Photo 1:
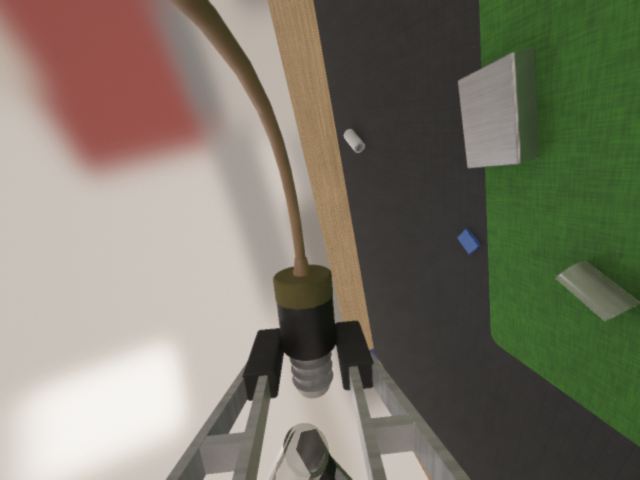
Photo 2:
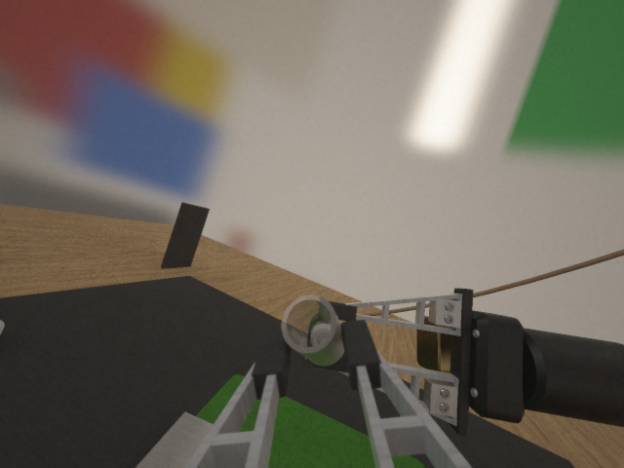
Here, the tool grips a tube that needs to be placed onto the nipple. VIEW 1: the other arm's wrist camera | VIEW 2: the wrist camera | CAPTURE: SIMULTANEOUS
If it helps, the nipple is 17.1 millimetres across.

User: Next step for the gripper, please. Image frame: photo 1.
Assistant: Swing the tube's back end 20.3° to the right and 15.8° nearer to the camera, pivoting on its leading end. Move the tube 0.0060 m to the right and 0.0012 m nearer to the camera. Then guide it straight on.
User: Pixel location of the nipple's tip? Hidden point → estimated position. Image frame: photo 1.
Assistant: (313,385)
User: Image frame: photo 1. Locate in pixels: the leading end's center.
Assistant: (306,448)
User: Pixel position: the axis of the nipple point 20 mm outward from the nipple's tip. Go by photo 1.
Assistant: (317,424)
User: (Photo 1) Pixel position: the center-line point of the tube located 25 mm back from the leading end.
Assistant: (292,476)
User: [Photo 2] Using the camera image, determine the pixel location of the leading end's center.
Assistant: (324,341)
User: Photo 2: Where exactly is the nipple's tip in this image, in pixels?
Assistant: (323,339)
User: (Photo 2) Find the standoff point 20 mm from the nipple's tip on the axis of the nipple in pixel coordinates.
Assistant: (323,348)
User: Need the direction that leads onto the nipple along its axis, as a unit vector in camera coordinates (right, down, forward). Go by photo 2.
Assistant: [0.04, 0.18, 0.98]
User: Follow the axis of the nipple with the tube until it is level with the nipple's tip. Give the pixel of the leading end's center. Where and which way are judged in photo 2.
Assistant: (324,328)
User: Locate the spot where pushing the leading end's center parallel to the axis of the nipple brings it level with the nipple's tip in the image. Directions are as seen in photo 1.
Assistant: (299,385)
